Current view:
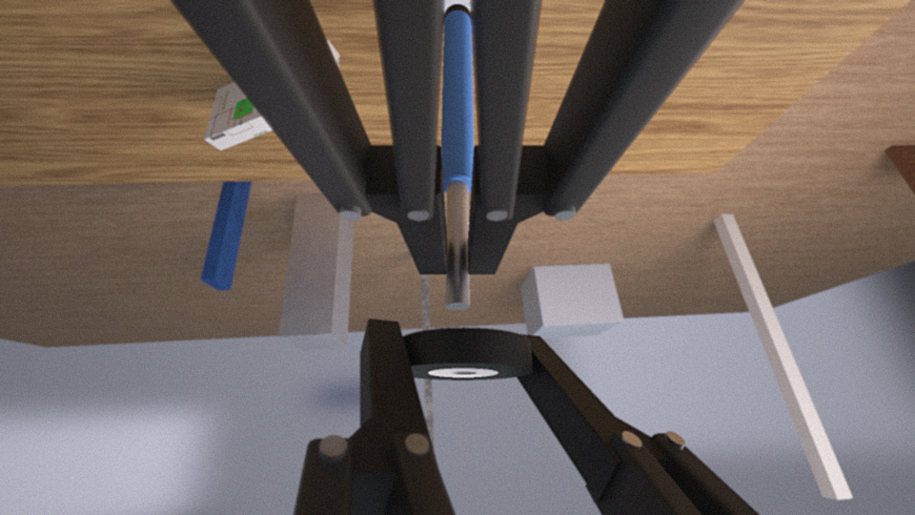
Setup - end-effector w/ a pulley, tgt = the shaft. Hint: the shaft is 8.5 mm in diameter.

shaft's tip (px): x=457, y=306
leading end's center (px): x=463, y=342
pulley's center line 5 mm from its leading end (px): x=463, y=357
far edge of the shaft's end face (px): x=457, y=310
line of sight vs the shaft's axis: 73.4°
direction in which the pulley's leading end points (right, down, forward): [0.00, -0.91, 0.41]
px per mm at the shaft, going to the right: 2.9
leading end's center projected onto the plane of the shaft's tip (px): x=462, y=306
